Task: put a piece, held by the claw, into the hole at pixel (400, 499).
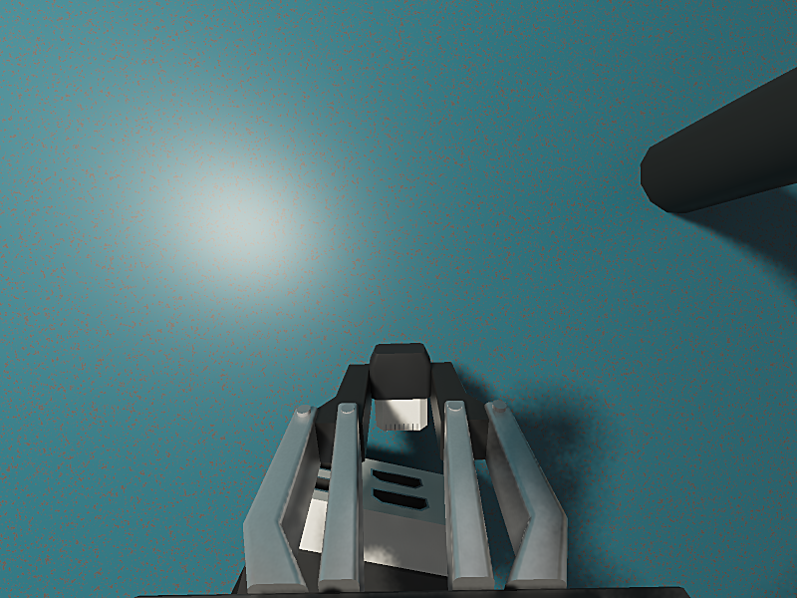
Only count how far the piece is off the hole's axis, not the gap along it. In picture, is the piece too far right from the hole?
No
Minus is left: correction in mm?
7 mm
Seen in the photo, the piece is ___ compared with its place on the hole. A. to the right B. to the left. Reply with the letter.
B
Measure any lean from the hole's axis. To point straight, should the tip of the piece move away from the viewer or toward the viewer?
toward
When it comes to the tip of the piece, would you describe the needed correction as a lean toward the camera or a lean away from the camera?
Toward
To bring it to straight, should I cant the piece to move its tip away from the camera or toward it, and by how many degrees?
Tip toward the camera, 25°
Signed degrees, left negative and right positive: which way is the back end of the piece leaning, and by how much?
-11°
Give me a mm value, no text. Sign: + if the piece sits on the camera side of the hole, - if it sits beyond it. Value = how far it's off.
-7
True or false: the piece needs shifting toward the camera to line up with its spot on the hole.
True
